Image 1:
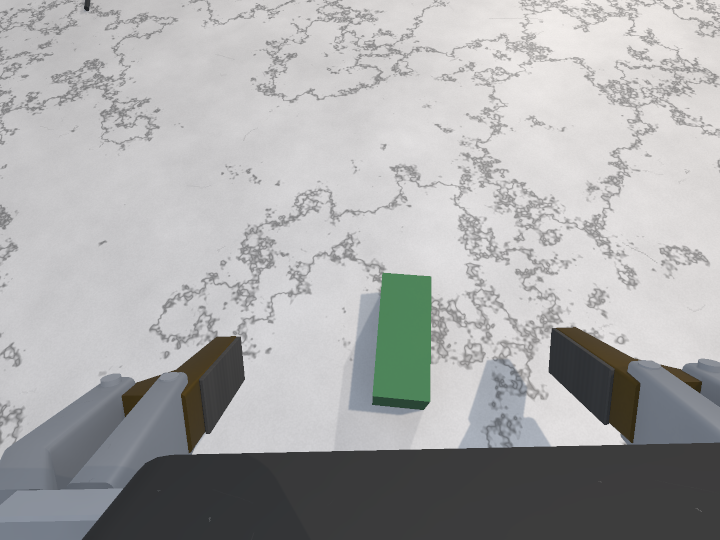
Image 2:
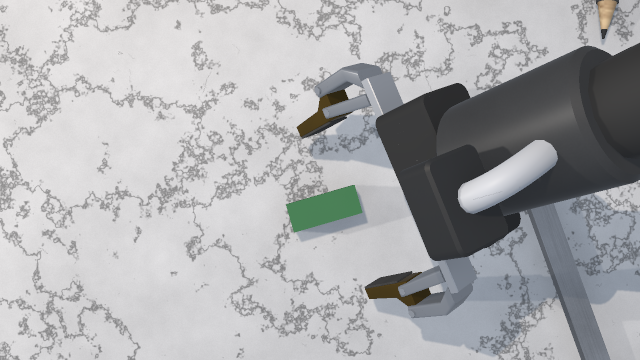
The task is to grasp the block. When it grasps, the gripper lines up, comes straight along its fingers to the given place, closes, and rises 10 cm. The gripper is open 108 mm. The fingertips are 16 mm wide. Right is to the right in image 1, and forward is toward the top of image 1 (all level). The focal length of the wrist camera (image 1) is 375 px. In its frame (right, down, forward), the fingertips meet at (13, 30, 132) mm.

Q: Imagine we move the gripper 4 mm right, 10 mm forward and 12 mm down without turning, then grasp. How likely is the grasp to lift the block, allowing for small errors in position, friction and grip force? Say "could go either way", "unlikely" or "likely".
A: likely

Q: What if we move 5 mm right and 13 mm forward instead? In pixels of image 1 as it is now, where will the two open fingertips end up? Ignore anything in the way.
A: (261, 323) and (553, 315)
